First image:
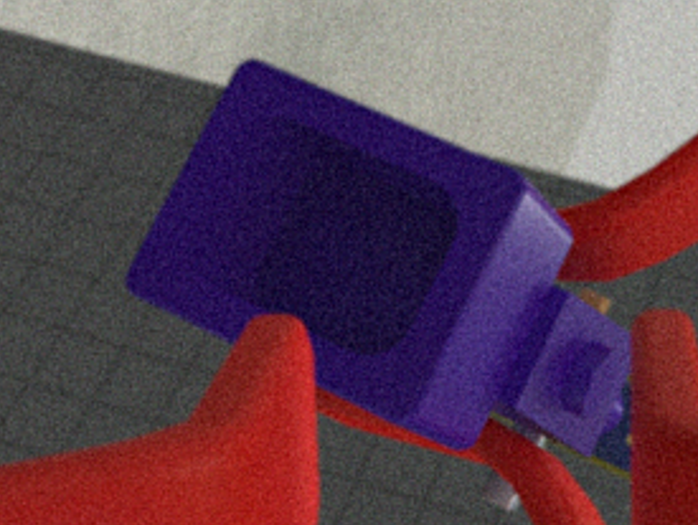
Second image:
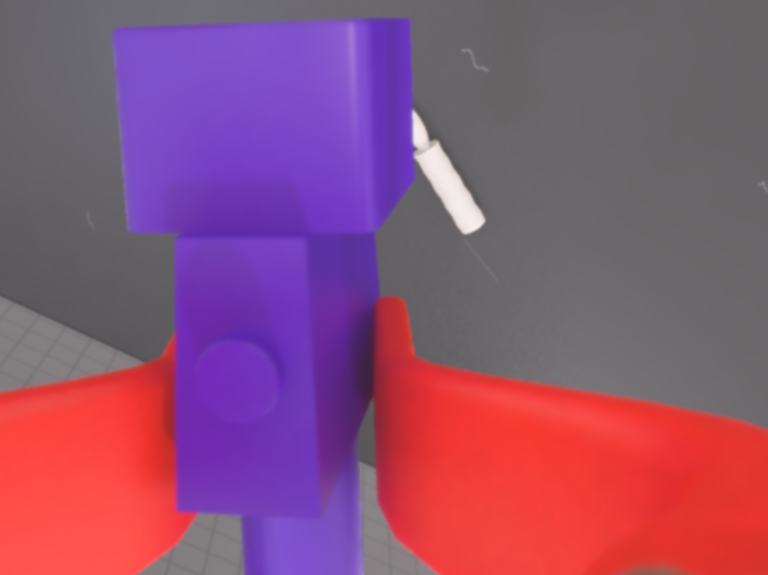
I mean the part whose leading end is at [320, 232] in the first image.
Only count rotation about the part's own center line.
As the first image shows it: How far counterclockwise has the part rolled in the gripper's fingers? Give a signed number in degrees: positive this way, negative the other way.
-10
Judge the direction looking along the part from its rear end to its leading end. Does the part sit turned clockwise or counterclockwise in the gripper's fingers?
Counterclockwise
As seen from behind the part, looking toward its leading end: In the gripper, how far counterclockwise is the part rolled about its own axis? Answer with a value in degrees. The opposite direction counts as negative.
10
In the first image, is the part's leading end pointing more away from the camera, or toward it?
Toward
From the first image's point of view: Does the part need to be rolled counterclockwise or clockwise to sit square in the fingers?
Counterclockwise
